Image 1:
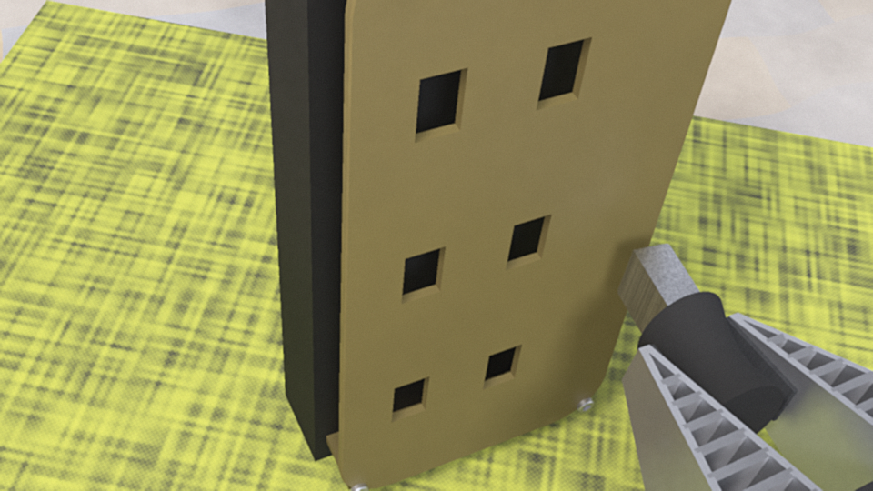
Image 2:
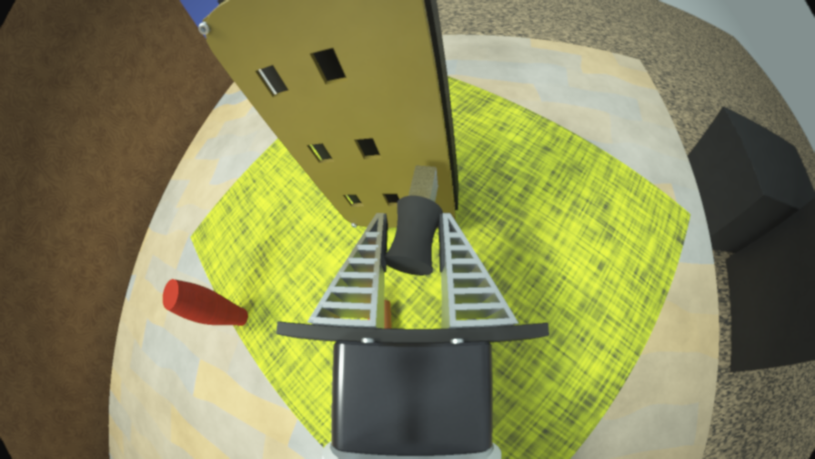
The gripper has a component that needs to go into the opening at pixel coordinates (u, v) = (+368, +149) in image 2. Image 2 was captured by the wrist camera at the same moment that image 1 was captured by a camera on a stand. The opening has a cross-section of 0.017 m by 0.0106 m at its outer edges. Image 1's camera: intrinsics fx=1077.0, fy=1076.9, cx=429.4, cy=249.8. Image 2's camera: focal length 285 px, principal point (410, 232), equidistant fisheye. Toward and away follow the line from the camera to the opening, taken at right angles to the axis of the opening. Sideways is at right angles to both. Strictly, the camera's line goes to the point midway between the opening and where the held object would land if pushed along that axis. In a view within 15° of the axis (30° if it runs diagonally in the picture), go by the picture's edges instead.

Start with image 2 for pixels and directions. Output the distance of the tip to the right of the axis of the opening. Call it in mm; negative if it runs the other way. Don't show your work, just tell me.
33
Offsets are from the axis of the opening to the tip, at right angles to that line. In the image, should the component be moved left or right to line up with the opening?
Left
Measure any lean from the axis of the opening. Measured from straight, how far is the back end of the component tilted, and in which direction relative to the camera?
2°, away from the camera
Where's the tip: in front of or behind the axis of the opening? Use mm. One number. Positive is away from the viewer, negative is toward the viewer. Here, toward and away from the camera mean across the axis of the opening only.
1
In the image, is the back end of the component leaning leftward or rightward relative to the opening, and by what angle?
Leftward, 5°
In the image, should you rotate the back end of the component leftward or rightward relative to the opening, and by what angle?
Rightward, 5°
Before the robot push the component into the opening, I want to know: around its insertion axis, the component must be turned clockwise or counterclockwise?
Counterclockwise
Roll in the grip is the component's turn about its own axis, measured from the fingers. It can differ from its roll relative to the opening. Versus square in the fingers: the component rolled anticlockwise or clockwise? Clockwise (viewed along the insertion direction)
Anticlockwise
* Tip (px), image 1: (641, 267)
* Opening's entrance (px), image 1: (528, 242)
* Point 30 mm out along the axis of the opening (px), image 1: (589, 332)
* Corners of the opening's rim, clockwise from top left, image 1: (514, 225), (551, 213), (541, 259), (505, 270)
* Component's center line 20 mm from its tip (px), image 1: (677, 325)
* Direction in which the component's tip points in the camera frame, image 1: [-0.33, -0.72, 0.61]
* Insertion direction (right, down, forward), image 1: [-0.42, -0.70, 0.58]
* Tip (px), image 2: (427, 175)
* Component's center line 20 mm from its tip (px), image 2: (420, 208)
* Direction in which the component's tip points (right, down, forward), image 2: [0.20, -0.91, 0.37]
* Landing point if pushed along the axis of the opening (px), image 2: (428, 160)
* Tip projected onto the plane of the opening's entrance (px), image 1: (622, 241)
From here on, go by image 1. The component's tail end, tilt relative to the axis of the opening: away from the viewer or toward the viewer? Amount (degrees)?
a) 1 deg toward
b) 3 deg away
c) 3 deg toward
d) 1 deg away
c
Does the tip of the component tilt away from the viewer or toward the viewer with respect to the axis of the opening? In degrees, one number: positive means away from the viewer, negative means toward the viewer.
3
